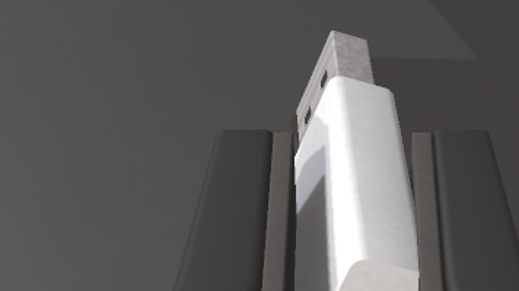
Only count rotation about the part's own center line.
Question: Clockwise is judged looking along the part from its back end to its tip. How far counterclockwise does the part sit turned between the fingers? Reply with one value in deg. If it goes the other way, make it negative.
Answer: -21

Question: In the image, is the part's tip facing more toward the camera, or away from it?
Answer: Away

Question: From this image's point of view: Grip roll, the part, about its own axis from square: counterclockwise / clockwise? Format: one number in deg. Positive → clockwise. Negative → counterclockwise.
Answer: +21

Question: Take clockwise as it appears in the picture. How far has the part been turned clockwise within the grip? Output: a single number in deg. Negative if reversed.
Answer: +21

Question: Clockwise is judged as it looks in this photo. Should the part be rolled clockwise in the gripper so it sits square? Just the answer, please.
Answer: No
